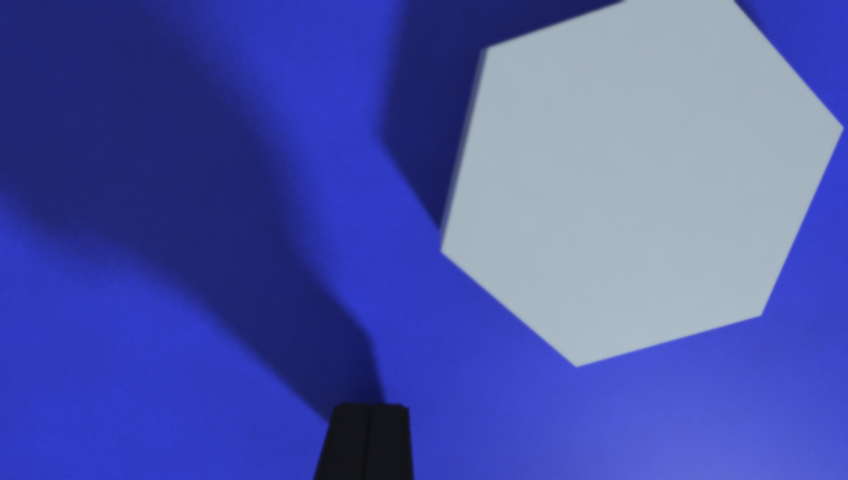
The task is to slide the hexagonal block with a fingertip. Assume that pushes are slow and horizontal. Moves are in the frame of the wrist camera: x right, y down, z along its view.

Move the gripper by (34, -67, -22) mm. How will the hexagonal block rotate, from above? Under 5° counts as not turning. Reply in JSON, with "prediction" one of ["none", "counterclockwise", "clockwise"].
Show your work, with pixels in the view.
The push goes from (372, 432) to (554, 89).
In the view, it goes mostly up.
The center of mass is at (623, 184).
The push's line passes left of the center of mass.
Pushing up, left of the center of mass, turns it clockwise.
Answer: {"prediction": "clockwise"}
